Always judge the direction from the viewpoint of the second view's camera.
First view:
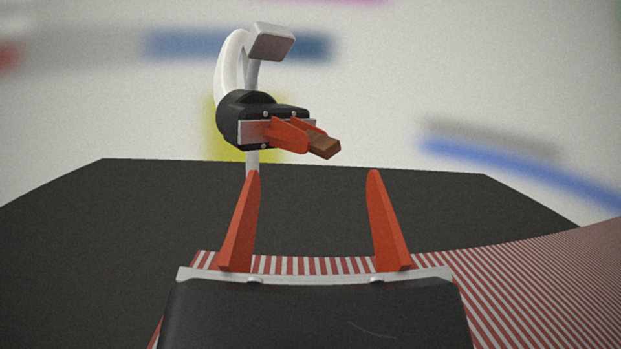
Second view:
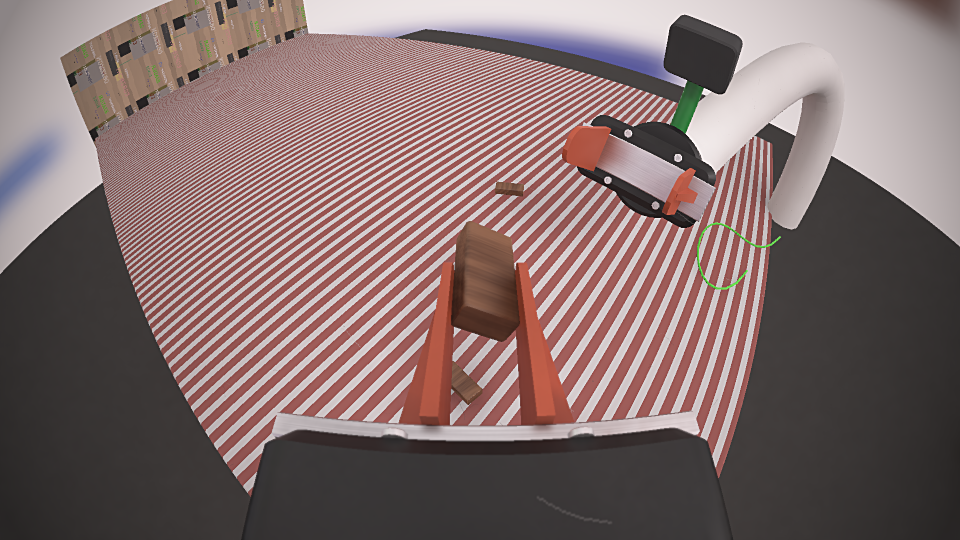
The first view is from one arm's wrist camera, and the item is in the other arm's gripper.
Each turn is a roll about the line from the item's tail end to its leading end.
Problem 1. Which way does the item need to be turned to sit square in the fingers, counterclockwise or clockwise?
Counterclockwise
